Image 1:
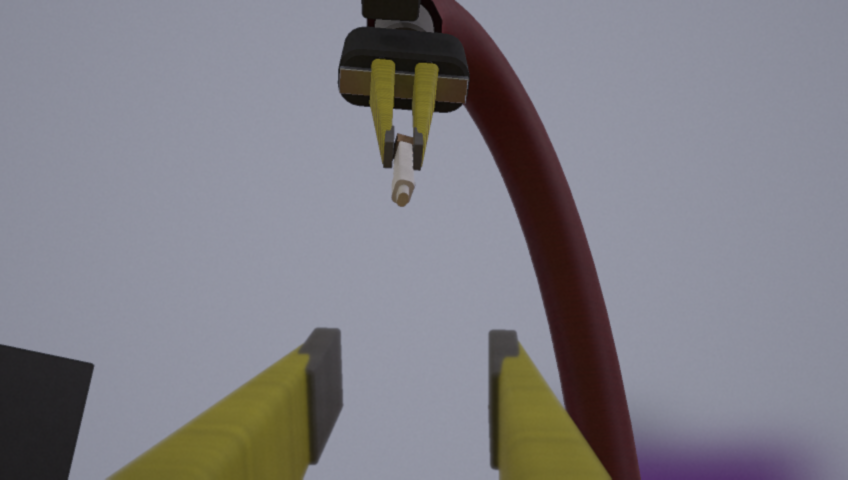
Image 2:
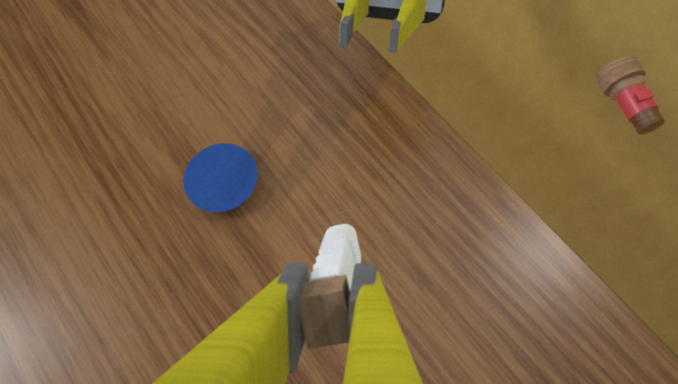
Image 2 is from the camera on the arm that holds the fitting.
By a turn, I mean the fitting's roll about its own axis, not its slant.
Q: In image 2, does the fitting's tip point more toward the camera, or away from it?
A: away
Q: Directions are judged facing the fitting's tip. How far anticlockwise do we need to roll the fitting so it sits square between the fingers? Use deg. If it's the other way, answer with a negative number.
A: 11
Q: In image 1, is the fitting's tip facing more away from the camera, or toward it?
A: toward
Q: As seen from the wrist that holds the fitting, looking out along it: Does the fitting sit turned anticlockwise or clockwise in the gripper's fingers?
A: anticlockwise
